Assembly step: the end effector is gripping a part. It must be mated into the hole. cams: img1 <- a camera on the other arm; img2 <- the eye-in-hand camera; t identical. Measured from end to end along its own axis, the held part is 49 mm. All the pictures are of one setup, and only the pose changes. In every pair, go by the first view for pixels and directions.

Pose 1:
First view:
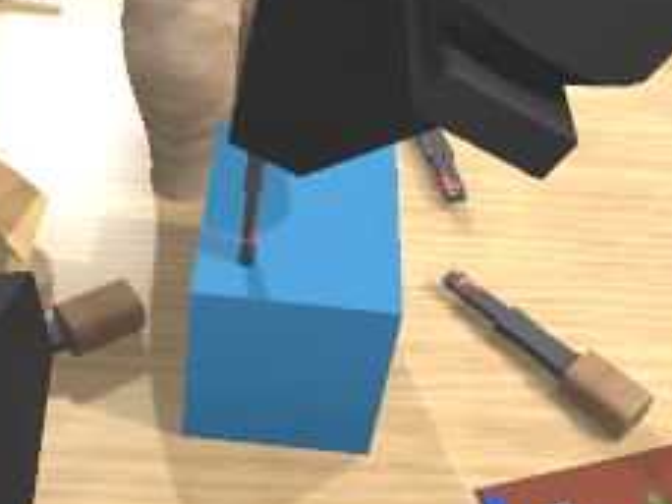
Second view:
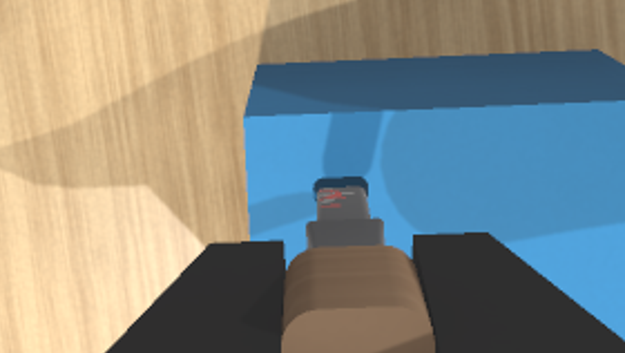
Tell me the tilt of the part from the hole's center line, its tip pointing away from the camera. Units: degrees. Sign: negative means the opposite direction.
0

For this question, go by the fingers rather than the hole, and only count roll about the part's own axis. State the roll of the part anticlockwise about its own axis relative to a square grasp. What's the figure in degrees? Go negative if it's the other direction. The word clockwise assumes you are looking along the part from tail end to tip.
0

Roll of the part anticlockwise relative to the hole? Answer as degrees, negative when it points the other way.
0

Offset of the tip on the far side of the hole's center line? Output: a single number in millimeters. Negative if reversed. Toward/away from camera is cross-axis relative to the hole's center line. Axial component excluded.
0

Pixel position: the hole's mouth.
(246,254)

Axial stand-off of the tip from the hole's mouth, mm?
2 mm

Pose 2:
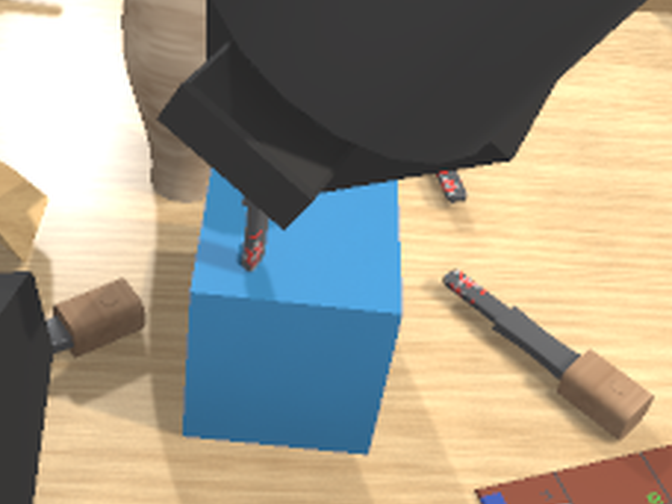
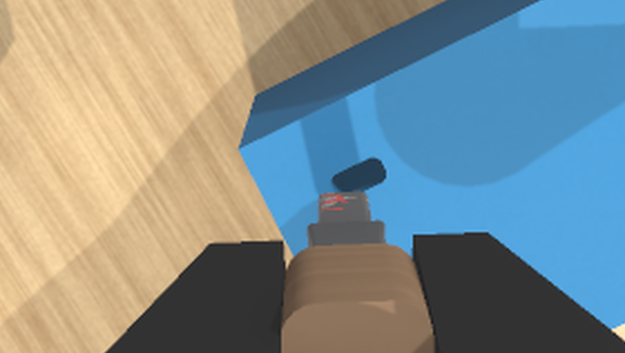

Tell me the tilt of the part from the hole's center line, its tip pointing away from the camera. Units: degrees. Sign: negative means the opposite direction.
0

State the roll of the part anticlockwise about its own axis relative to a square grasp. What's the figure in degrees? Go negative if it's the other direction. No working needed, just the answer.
0

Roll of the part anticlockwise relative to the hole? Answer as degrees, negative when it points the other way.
-24

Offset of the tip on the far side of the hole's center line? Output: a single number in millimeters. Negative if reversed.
-3

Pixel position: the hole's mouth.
(246,254)

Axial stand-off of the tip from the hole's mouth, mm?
0 mm
